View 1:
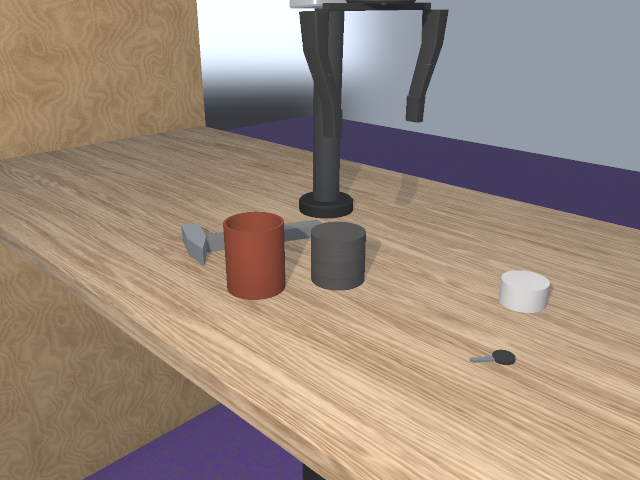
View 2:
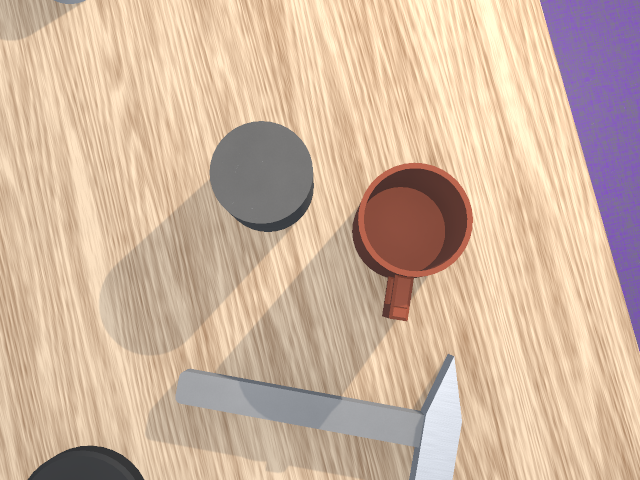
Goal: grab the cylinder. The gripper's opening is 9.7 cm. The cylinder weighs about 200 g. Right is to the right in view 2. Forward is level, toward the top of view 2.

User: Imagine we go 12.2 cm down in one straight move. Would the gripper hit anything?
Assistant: No.
